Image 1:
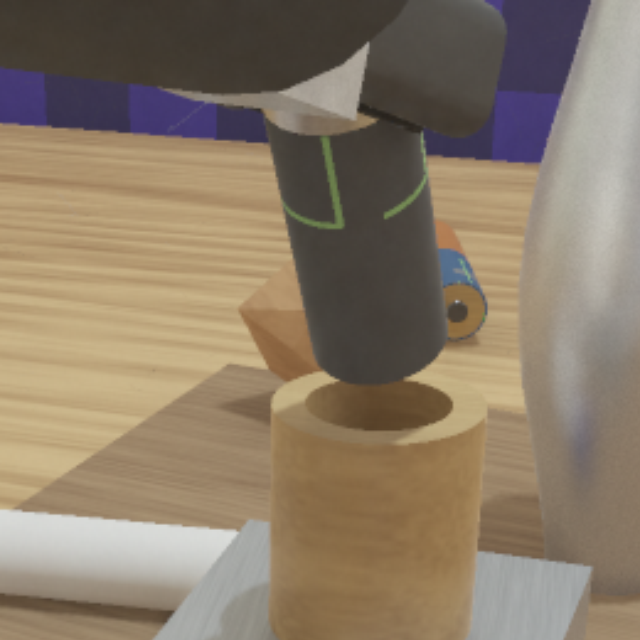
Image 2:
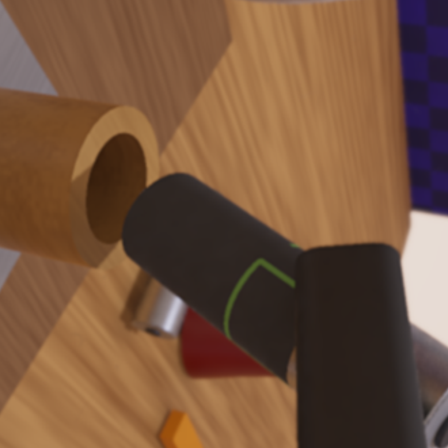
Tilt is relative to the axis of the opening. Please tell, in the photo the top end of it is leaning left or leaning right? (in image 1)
left
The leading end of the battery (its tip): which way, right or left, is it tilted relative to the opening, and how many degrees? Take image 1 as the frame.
Right, 9°
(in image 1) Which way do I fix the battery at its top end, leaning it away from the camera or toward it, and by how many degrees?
Away from the camera, 23°
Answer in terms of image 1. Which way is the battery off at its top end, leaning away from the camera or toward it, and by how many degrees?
Toward the camera, 23°
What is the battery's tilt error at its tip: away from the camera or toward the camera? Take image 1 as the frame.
The tip is off by 23° away from the camera.
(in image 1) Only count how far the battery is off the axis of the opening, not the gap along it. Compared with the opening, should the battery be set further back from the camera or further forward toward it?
Further back
